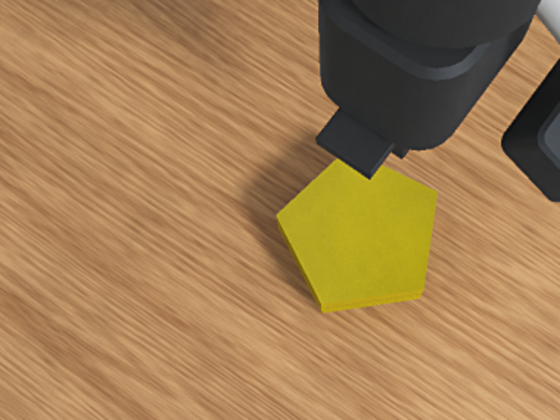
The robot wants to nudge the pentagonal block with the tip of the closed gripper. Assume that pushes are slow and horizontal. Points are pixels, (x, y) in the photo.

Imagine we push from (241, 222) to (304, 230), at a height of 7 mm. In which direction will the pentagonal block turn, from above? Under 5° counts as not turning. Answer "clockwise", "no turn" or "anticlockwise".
no turn
